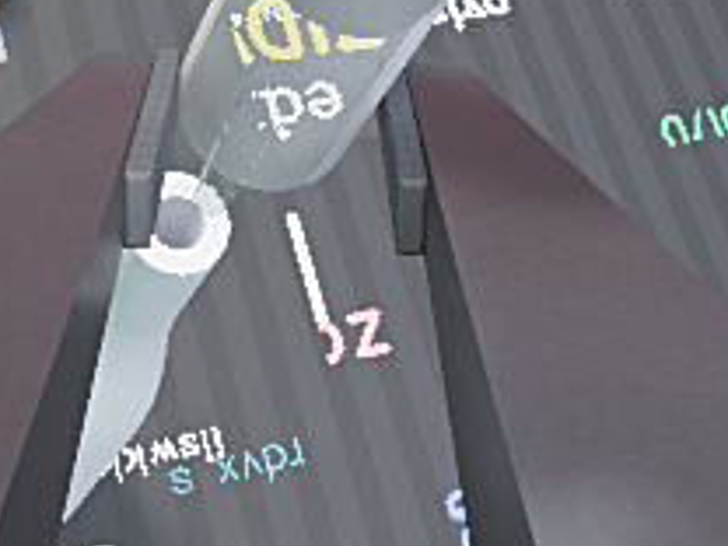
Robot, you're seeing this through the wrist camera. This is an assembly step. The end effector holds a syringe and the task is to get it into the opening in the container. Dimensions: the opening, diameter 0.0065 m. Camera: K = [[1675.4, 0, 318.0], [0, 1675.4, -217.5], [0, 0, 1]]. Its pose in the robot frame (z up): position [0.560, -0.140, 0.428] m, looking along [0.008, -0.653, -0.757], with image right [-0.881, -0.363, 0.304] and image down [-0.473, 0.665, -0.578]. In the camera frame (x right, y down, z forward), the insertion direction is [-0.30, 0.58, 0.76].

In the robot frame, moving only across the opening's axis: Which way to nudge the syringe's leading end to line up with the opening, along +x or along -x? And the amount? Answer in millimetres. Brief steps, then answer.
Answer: Move right ≈ -0.1 mm, along [-0.92, -0.38, 0.00]
Move down in the image ≈ -3.0 mm, along [-0.38, 0.92, 0.00]
x: -0.1 × -0.92 + -3.0 × -0.38 = 1.2 mm
So: 1.2 mm +x

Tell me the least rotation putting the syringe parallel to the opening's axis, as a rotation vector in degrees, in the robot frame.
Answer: [1, -2, 0]

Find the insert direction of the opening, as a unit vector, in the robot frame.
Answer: [0.00, 0.00, -1.00]

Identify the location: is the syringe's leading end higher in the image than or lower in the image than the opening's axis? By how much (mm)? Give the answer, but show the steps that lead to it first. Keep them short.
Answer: Lower end at (210, 199), opening at (178, 222)
Gap along the axis ≈ 14.3 mm
Pushed straight in, it lands at (177, 248)
Its miss has a component of 25.4 px down in the image
Scale that way ≈ 8.42 px/mm
Offset = 25.4 / 8.42 = 3.0 mm
So: 3.0 mm lower

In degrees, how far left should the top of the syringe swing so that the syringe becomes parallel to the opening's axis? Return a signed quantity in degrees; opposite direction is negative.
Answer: -2
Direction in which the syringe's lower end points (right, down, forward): [-0.27, 0.58, 0.77]
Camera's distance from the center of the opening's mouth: 19.9 cm
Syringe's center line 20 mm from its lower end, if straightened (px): (262, 119)
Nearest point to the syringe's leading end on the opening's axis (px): (210, 172)
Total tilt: 2 degrees
